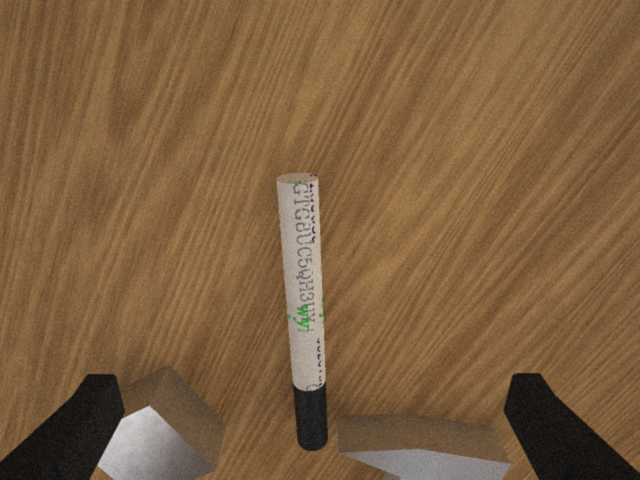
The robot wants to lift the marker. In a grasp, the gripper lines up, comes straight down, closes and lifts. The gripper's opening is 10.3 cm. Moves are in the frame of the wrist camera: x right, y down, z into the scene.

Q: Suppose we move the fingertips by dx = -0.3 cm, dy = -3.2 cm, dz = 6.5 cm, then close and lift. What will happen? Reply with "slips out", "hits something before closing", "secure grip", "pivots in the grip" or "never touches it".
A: secure grip

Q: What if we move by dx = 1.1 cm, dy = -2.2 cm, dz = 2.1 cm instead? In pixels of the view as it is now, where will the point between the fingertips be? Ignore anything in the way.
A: (350, 298)

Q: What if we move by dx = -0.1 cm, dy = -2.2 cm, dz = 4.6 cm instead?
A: (314, 291)
